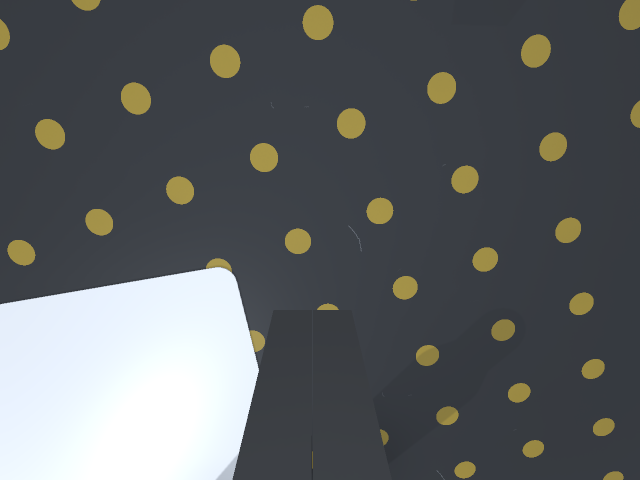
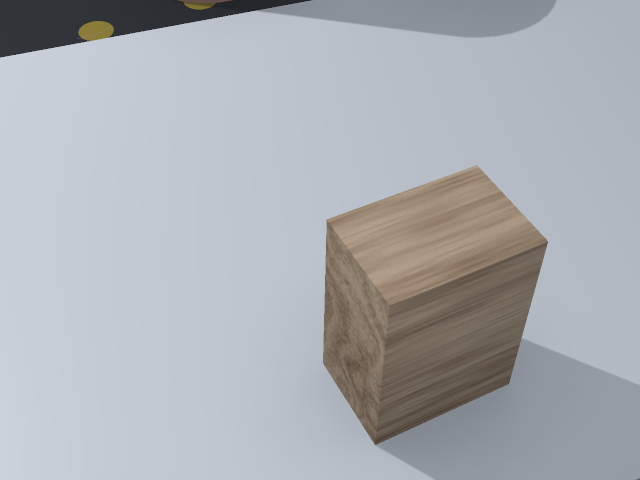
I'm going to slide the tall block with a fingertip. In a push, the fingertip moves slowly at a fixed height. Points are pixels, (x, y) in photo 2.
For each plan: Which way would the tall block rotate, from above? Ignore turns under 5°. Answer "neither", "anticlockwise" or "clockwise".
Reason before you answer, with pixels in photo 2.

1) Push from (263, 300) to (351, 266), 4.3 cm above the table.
Center of mass: (424, 308)
Looking along the push, its line passes 1.3 cm left of the center of mass.
Pushing on the left turns it clockwise.
Answer: clockwise
